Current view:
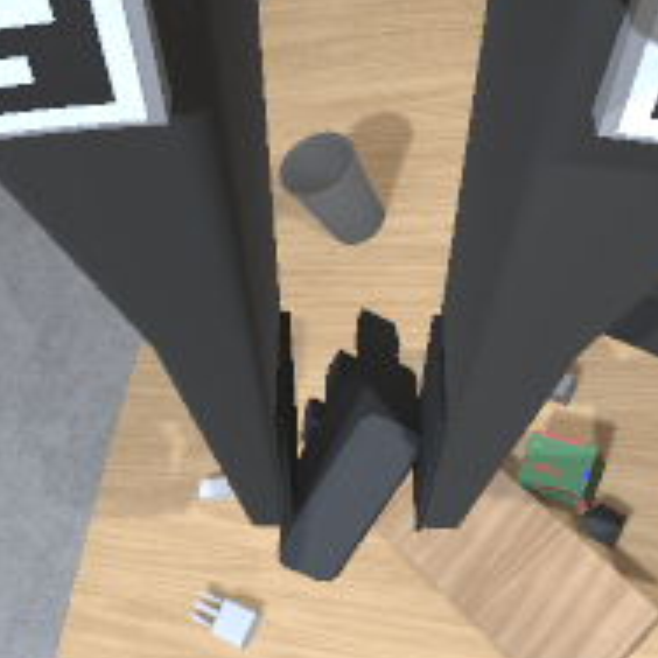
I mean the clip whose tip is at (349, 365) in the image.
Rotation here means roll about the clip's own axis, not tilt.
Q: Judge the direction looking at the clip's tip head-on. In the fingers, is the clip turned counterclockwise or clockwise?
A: Counterclockwise

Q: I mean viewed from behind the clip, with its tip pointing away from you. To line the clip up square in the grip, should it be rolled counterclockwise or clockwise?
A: Counterclockwise

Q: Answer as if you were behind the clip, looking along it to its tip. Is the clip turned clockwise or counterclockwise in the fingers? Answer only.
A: Clockwise

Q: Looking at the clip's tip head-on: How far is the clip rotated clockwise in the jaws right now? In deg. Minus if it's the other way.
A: -27
